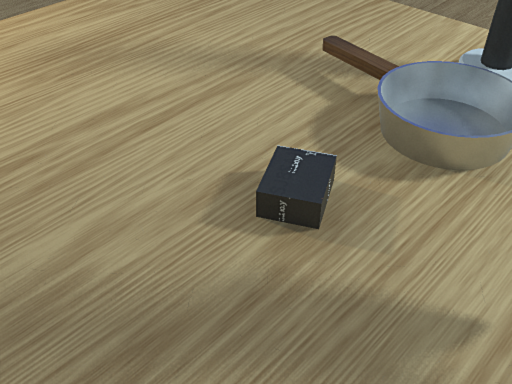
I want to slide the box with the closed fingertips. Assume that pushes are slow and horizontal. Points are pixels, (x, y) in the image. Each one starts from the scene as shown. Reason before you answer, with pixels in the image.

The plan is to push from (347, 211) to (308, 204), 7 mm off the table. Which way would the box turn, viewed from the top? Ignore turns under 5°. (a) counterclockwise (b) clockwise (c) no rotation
Center of mass: (297, 185)
Looking along the push, its line passes 14 mm left of the center of mass.
Pushing on the left turns it clockwise.
Answer: b

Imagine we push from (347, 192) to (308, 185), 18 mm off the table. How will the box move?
Center of mass: (297, 185)
The line of the push goes through the center of mass.
That leaves almost no lever to turn it.
Answer: It slides along with almost no turn.

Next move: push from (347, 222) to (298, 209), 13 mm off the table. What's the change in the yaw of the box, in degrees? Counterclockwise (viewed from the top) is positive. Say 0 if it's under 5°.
Center of mass: (297, 185)
Looking along the push, its line passes 29 mm left of the center of mass.
Pushing on the left turns it clockwise.
Answer: -23

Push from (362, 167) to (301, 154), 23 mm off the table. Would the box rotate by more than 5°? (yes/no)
Center of mass: (297, 185)
Looking along the push, its line passes 38 mm right of the center of mass.
Pushing on the right turns it counterclockwise.
Answer: yes

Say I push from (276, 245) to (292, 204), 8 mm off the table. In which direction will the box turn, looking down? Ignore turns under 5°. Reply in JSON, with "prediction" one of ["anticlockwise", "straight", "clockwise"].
Center of mass: (297, 185)
The line of the push goes through the center of mass.
That leaves almost no lever to turn it.
Answer: {"prediction": "straight"}

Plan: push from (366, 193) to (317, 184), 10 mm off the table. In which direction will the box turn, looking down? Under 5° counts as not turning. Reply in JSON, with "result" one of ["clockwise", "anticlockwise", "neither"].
Center of mass: (297, 185)
Looking along the push, its line passes 14 mm right of the center of mass.
Pushing on the right turns it counterclockwise.
Answer: {"result": "anticlockwise"}
